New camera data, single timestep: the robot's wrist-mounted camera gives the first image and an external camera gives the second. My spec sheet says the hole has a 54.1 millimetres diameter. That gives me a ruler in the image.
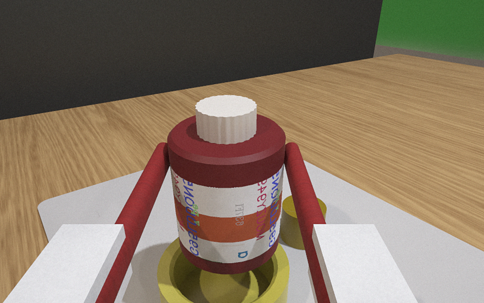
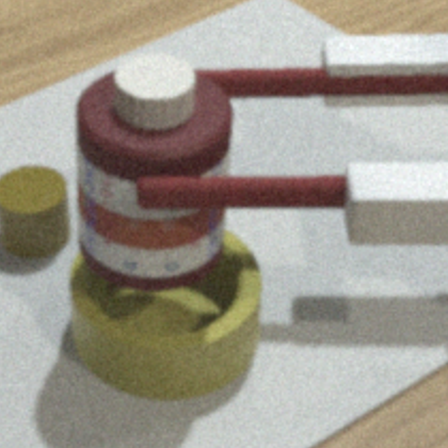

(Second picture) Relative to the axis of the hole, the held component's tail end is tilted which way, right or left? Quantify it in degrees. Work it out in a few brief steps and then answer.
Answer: Bottom at [150, 244]
50 mm back along its center line: [153, 135]
If it were straight, that would be at [146, 135]
The difference has a component of 6.4 px right
At about 2.96 px/mm, that's 6.4 / 2.96 = 2.2 mm
Its tail end leans asin(2.2 / 50) = 3° that way, so its bottom points left
=> 3° right

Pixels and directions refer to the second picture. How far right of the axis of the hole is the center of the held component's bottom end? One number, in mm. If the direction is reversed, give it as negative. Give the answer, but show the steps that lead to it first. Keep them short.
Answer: Bottom at [150, 244], hole at [164, 277]
Gap along the axis ≈ 13.4 mm
Pushed straight in, it lands at [151, 271]
Its miss has a component of 13.1 px left
Scale that way ≈ 2.73 px/mm
Offset = 13.1 / 2.73 = 4.8 mm
=> -4.8

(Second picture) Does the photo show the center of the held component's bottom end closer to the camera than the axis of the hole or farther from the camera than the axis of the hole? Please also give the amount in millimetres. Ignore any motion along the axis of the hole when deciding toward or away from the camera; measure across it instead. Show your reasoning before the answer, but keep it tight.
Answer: The second picture: bottom at [150, 244], hole at [164, 277]
The first picture: bottom at [229, 237], hole at [223, 263]
Let g be the gap along the axis, d the offset away from the second picture's camera, and s the offset to the right in the second picture
s ≈ -4.8 mm
In the second picture it looks 11.8 mm out along the axis: 0.72 g + 0.7 d + 0.01 s = 11.8
In the first picture it looks 3.4 mm across the axis (right is positive): 1.0 d - 0.05 s = 3.4
Solving: g = 13.4 mm, d = 3.2 mm
=> 3.2 mm farther

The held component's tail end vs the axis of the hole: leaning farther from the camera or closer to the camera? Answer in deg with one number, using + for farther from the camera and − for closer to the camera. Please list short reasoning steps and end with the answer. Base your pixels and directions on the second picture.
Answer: If it were straight, the held component would be seen about 47° from end-on
It's seen about 47° from end-on
Its tail end leans 47 - 47 = 0°
=> 0

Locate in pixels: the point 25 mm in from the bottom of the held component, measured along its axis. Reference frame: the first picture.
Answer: [228, 199]

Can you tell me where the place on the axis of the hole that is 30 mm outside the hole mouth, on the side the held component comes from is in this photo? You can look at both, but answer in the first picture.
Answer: [222, 218]

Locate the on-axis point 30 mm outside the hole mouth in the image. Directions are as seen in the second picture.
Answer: [163, 215]

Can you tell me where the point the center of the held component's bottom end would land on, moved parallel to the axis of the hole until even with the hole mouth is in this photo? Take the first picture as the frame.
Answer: [229, 256]
